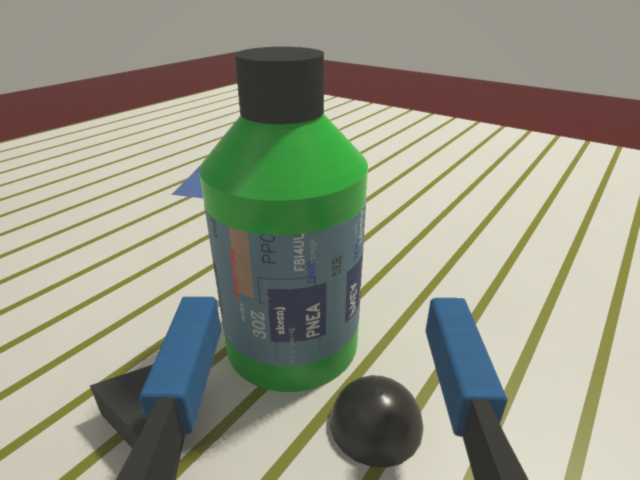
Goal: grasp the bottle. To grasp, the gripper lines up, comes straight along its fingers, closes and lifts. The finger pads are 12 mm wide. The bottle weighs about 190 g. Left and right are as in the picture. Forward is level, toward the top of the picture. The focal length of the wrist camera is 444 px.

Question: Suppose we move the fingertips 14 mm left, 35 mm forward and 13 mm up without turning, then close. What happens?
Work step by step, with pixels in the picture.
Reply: Open fingertips: (196, 223) and (375, 224)
Their height above the table: 64 mm
Way in: clear.
The fingers overlap it by 23 mm from their tips.
Width at the pads: 57 mm
Once gripped, the pads press on it about 10° from head-on.
Weight: about 190 g
Center of mass: (288, 245)
The pads can hold that.
Answer: It's held firmly, and lifts cleanly.

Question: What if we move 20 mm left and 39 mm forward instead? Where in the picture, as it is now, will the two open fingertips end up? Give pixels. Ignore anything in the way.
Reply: (188, 248) and (356, 249)

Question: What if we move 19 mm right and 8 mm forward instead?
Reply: (282, 297) and (480, 299)
